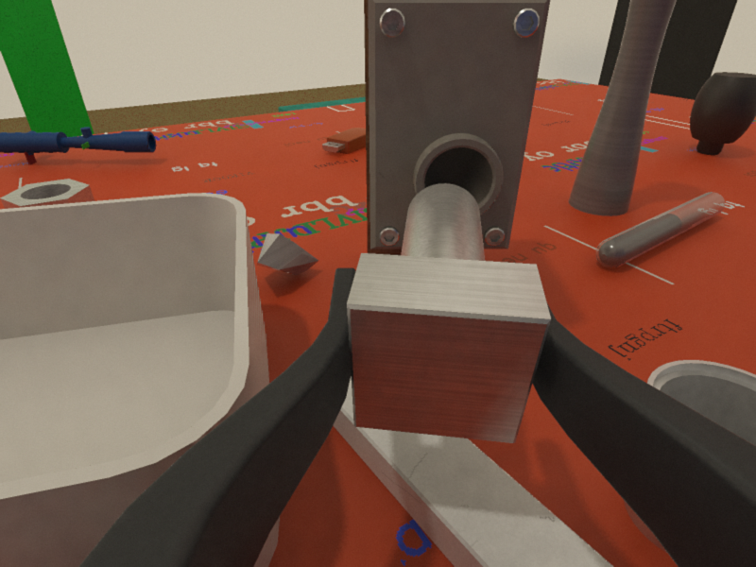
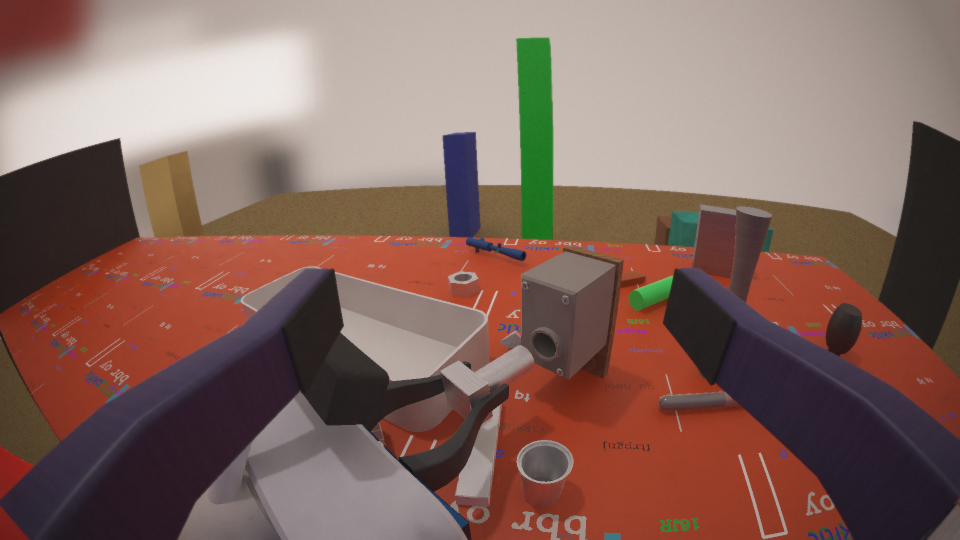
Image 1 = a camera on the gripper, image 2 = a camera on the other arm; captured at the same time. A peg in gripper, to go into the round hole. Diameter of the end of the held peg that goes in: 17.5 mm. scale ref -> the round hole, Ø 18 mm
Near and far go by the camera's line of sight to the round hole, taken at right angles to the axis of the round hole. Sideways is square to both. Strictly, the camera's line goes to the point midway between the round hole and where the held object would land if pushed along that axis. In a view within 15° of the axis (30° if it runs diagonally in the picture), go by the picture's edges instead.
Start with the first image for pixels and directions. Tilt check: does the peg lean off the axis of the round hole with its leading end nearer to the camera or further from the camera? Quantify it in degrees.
nearer, 1 degree
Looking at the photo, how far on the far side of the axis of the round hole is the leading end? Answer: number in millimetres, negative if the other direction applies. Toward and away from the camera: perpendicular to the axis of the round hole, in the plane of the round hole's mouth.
1.7
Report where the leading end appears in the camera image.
[443, 217]
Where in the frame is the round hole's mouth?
[458, 182]
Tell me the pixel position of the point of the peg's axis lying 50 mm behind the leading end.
[439, 368]
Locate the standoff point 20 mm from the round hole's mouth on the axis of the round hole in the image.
[472, 212]
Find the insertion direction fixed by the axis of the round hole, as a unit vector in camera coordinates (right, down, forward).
[0.00, -0.53, 0.85]
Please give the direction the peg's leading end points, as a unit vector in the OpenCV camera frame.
[0.13, -0.59, 0.80]
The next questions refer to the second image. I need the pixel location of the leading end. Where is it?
[524, 357]
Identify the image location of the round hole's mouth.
[543, 346]
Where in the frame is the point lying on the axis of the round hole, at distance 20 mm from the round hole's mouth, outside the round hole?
[524, 360]
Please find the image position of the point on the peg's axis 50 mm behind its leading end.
[461, 397]
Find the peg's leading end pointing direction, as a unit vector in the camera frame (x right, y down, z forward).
[0.78, -0.35, 0.52]
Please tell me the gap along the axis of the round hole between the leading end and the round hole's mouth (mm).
12.8 mm
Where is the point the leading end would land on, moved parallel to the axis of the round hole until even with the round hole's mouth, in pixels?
[536, 348]
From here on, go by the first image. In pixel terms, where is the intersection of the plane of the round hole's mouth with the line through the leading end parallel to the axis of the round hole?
[437, 197]
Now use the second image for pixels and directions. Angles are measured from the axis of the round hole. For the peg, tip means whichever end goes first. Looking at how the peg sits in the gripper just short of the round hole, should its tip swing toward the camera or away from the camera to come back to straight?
Its tip should swing 8° away from the camera.
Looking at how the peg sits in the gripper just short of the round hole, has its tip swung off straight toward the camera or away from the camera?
Its tip has swung 8° toward the camera.
